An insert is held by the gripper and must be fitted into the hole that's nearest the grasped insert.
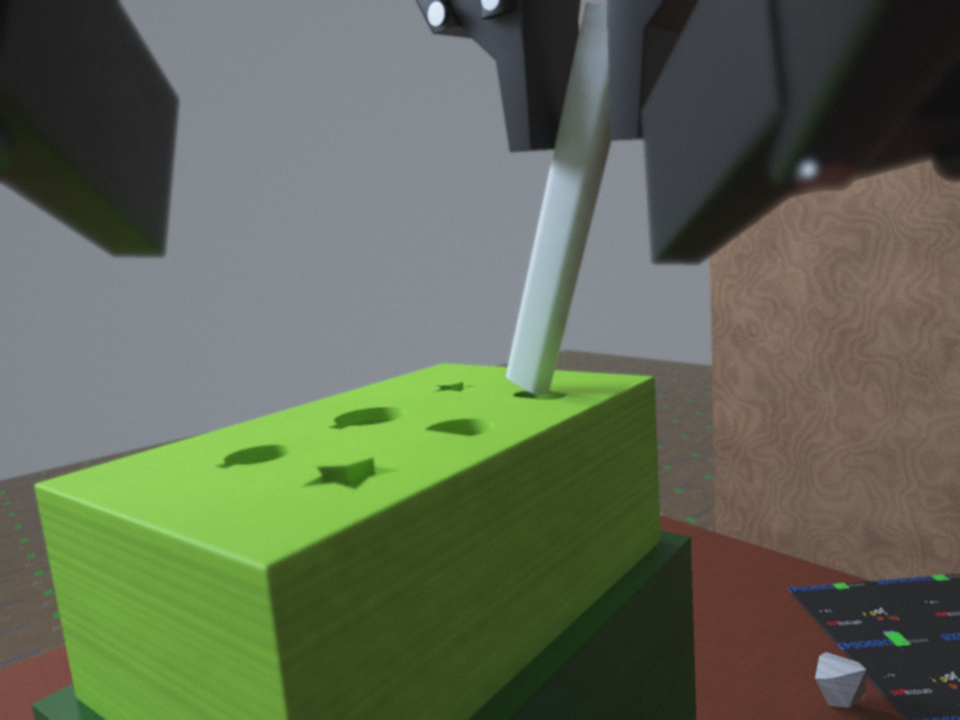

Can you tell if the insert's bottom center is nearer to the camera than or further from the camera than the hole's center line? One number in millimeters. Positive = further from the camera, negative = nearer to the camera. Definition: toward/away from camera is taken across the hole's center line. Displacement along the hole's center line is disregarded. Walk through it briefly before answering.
Bottom at [528, 382], hole at [539, 394]
Gap along the axis ≈ 2.4 mm
Pushed straight in, it lands at [528, 392]
Its miss has a component of 3.2 px further from the camera
Scale that way ≈ 0.92 px/mm
Offset = 3.2 / 0.92 = 3.5 mm
So: +3.5
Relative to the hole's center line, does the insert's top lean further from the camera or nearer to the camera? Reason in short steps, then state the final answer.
If it were straight, the insert would be seen about 78° from end-on
It's seen about 61° from end-on
Its top leans 78 - 61 = 17° nearer to the camera, so its bottom points further from the camera
So: Nearer
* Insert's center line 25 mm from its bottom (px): [549, 289]
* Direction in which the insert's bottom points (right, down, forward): [-0.17, 0.87, 0.46]
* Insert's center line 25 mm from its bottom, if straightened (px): [520, 281]
